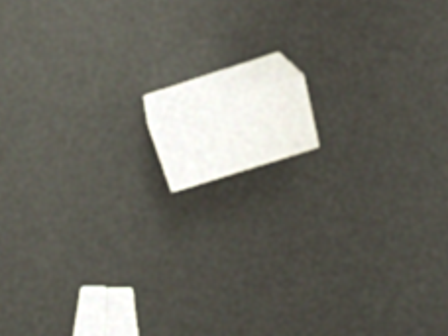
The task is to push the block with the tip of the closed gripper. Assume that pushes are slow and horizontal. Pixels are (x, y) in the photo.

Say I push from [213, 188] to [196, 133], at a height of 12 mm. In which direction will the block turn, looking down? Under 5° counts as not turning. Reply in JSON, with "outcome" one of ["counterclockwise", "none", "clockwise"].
{"outcome": "clockwise"}
